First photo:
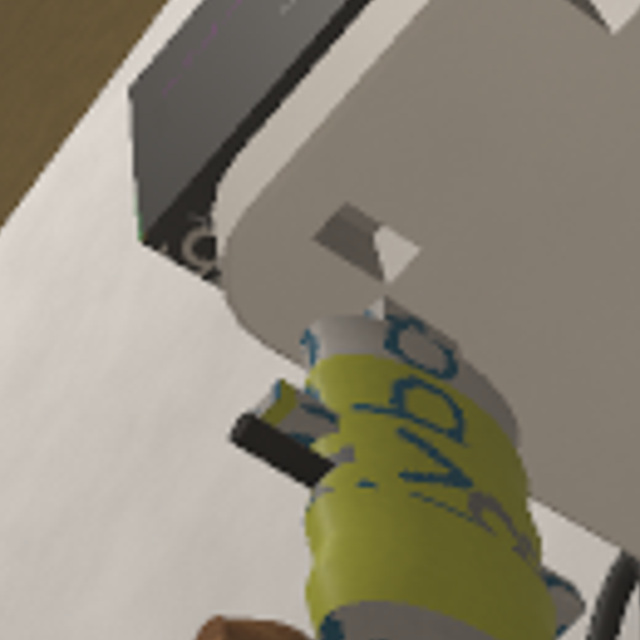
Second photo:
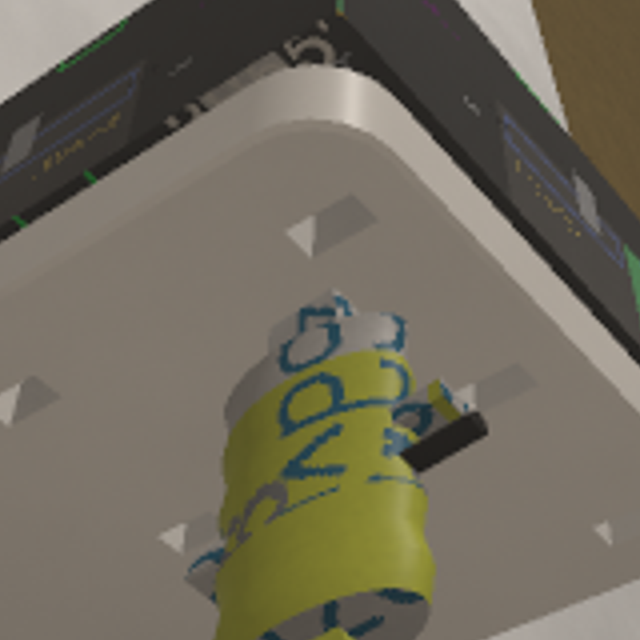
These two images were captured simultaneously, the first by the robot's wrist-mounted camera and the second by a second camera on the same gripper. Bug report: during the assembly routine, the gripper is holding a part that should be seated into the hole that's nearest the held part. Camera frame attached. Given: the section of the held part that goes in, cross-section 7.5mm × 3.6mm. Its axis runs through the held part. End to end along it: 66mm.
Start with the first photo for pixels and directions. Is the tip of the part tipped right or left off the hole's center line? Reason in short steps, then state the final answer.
Tip at (405, 333)
30 mm back along its center line: (437, 610)
If it were straight, that would be at (488, 617)
The difference has a component of 47.0 px left
At about 16.53 px/mm, that's 47.0 / 16.53 = 2.8 mm
Its back end leans asin(2.8 / 30) = 5° that way, so its tip points right
=> Right

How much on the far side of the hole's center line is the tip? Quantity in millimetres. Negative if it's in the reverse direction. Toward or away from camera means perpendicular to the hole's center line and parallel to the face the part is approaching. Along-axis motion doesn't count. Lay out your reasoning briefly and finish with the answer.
The first photo: tip at (405, 333), hole at (366, 244)
The second photo: tip at (314, 318), hole at (331, 226)
Let g be the gap along the axis, d the offset away from the first photo's camera, and s the offset to the right in the first photo
s ≈ 1.0 mm
In the first photo it looks 7.3 mm out along the axis: 0.55 g + 0.83 d - 0.01 s = 7.3
In the second photo it looks -1.2 mm across the axis (right is positive): -1.0 d + 0.06 s = -1.2
Solving: g = 11.4 mm, d = 1.3 mm
=> +1.3

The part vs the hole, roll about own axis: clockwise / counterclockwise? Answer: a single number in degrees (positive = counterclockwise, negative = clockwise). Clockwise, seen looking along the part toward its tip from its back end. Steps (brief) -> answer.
Across its tip, its midline runs from (366, 308) to (443, 357)
Matched to the hole, that would run from (367, 308) to (442, 358)
So it's rolled about 1° counterclockwise
=> +1

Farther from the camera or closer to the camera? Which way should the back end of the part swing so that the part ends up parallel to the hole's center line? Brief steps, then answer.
If it were straight, the part would be seen about 37° from end-on
It's seen about 34° from end-on
Its back end leans 37 - 34 = 3° closer to the camera, so its tip points farther from the camera
=> Farther
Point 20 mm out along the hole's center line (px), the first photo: (408, 393)
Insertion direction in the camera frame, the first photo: [-0.23, -0.41, 0.88]
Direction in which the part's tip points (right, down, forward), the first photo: [-0.13, -0.39, 0.91]
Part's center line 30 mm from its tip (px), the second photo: (319, 583)
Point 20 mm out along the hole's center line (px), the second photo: (324, 382)
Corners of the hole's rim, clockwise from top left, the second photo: (284, 231), (352, 193), (379, 220), (312, 258)
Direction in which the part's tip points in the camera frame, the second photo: [-0.03, -0.55, 0.83]
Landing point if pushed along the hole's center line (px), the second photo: (318, 234)
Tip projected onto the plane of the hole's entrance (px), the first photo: (381, 253)
